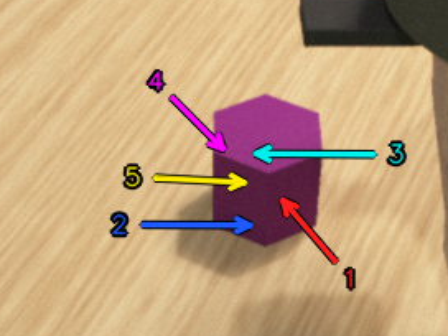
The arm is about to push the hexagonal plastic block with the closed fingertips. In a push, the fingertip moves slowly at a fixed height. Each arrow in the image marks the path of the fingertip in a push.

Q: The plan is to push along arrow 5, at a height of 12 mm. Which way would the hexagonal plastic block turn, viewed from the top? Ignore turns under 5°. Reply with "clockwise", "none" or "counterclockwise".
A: none
